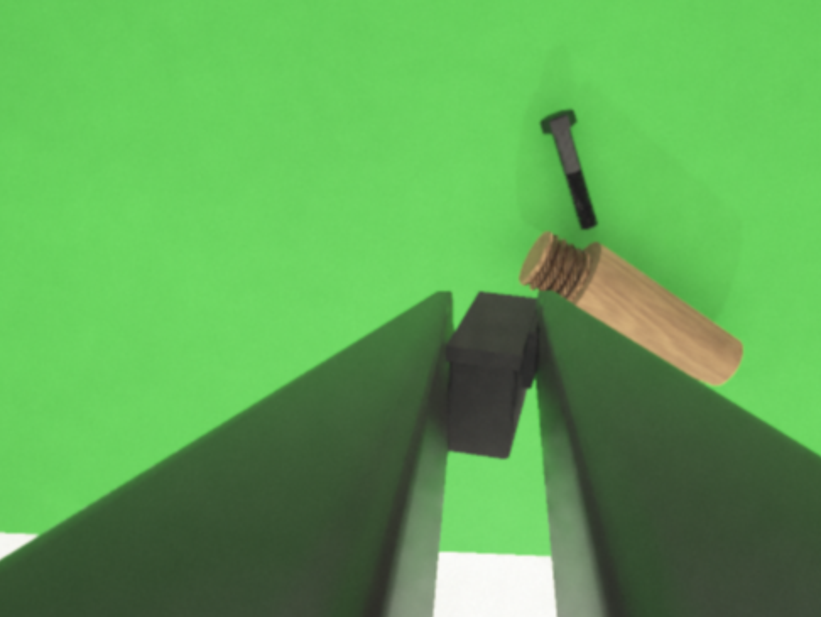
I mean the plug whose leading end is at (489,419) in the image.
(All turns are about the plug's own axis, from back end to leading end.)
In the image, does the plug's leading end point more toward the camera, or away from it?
Away
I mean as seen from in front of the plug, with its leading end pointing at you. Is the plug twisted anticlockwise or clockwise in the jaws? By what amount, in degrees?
Anticlockwise, 9°
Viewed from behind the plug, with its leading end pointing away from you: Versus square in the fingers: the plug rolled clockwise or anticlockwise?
Clockwise
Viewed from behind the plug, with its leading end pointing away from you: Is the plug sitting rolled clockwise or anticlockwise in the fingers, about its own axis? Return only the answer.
Clockwise
